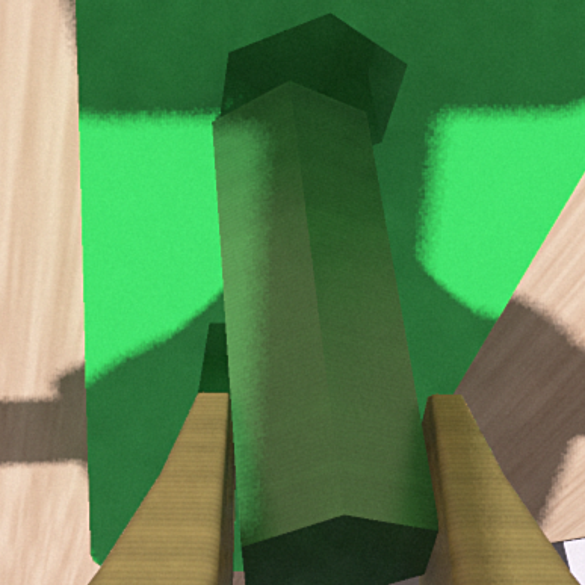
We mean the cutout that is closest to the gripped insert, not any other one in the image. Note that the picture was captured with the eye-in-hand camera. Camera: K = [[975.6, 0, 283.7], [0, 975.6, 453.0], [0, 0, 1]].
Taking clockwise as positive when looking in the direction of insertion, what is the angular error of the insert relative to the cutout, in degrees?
-10°

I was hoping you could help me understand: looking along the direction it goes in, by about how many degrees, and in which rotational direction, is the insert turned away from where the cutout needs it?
10° counterclockwise

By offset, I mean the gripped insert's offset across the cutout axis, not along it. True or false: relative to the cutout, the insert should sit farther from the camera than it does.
False

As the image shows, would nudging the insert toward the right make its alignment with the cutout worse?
No

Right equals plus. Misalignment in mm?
-2 mm
